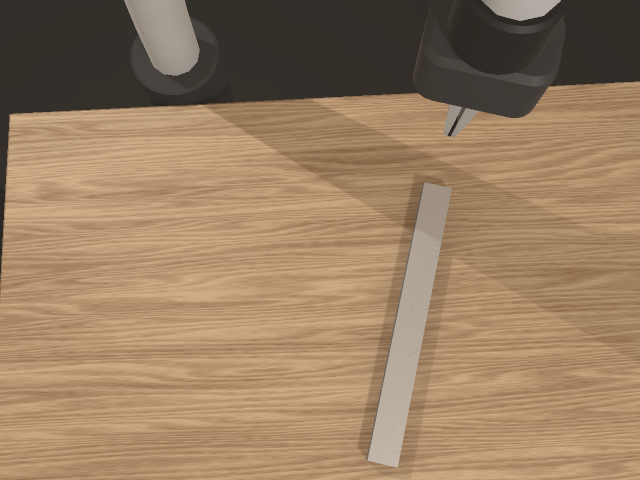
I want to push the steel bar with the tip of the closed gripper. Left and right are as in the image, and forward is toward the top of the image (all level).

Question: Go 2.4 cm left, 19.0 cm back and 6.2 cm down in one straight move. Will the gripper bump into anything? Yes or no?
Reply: No
